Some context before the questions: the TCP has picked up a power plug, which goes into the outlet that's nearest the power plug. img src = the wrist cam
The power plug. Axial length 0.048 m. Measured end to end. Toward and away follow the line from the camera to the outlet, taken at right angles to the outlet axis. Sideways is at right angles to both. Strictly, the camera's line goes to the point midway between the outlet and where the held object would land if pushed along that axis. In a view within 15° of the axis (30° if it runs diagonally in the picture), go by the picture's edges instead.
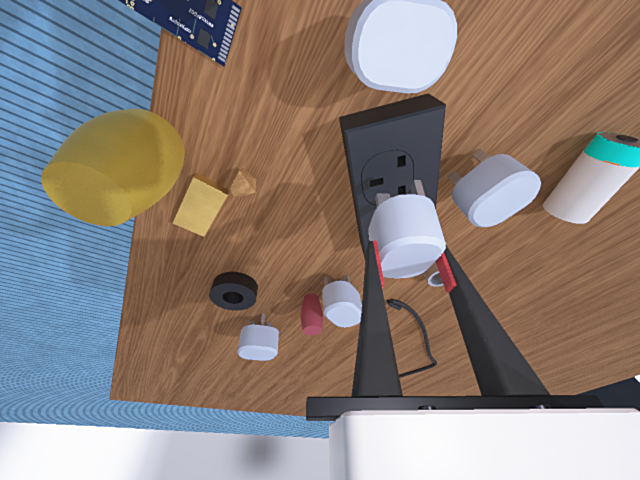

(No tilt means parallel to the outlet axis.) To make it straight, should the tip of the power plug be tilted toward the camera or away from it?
The tip should be tilted 12° away from the camera.

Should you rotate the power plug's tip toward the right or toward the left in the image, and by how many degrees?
Toward the left, 12°

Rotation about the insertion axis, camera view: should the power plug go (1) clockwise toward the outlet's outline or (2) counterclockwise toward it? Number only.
2

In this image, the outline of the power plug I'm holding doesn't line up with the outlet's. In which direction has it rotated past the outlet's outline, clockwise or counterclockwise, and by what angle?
Clockwise, 15°.
